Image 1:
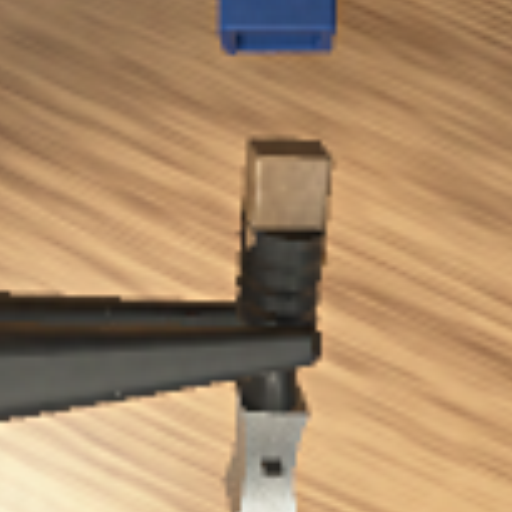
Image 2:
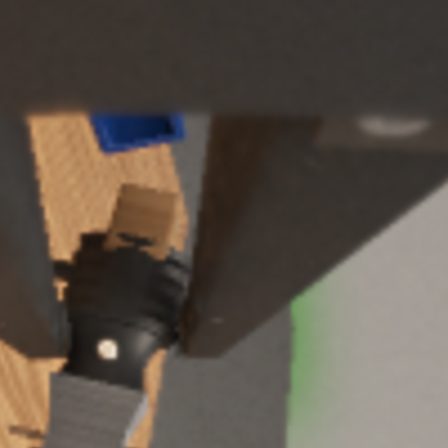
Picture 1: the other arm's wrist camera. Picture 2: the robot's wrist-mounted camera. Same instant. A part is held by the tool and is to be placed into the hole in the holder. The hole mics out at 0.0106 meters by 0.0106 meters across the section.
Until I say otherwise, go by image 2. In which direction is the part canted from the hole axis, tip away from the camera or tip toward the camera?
Away

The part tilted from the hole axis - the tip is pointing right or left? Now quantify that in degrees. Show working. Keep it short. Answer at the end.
Tip at [151, 202]
30 mm back along its center line: [105, 367]
If it were straight, that would be at [179, 372]
The difference has a component of 71.3 px left
At about 6.47 px/mm, that's 71.3 / 6.47 = 11.0 mm
Its back end leans asin(11.0 / 30) = 22° that way, so its tip points right
=> Right, 22°
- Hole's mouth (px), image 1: [277, 42]
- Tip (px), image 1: [289, 147]
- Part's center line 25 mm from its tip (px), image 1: [274, 326]
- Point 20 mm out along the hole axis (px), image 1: [278, 193]
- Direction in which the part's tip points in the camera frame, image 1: [0.09, -0.97, -0.23]
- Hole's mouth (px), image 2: [138, 127]
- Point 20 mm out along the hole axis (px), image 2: [155, 231]
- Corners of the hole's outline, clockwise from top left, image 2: [101, 118], [165, 105], [173, 136], [112, 148]
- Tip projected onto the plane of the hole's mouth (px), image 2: [139, 131]
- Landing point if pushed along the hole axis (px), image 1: [288, 41]

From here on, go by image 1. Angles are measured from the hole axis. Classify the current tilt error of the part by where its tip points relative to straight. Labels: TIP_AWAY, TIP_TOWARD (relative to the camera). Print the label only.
TIP_TOWARD
